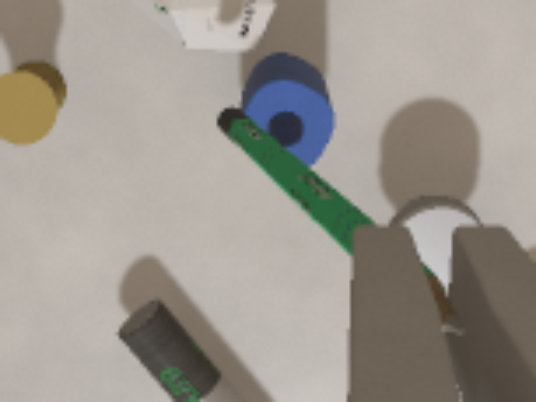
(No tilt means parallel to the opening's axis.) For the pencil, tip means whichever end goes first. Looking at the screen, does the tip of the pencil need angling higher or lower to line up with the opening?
Higher

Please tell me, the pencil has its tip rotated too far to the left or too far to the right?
Too far to the left.

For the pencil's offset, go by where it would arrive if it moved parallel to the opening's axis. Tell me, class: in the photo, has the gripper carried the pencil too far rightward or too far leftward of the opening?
It has carried it too far leftward.

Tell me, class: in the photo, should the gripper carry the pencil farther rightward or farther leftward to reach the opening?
It should carry it farther rightward.

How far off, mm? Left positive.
14.6 mm

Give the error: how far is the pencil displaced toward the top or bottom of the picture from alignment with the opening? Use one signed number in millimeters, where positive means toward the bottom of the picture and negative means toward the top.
-6.8 mm
